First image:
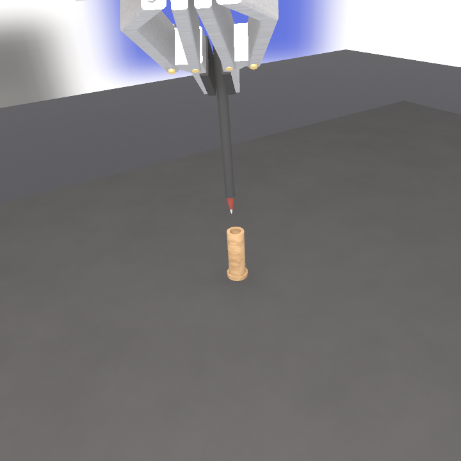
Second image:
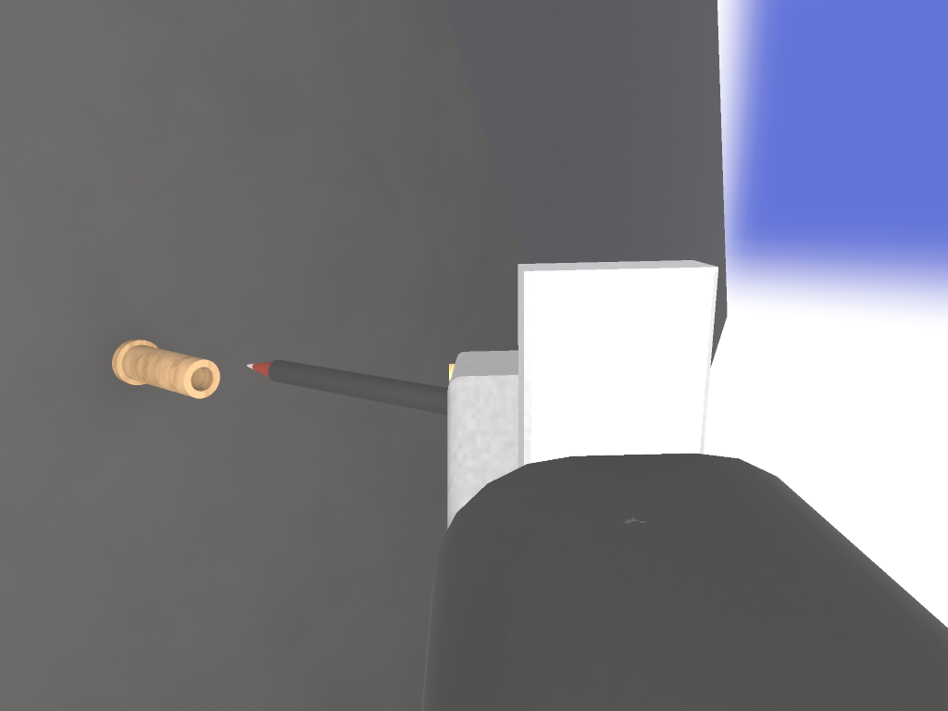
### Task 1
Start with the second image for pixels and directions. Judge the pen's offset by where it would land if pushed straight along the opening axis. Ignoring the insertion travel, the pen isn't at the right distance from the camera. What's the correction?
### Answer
Bring it closer to the camera.

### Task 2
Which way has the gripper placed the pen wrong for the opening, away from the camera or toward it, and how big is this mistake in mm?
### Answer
Away from the camera, 10 mm.

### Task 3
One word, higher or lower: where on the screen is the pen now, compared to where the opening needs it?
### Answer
higher

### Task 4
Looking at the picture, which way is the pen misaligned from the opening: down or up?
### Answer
Up

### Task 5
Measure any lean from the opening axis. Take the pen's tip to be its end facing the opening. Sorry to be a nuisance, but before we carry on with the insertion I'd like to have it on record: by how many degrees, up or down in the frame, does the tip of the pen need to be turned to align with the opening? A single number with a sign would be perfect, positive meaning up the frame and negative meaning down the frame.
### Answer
+2°

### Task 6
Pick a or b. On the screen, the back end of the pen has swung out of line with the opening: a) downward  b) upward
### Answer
b
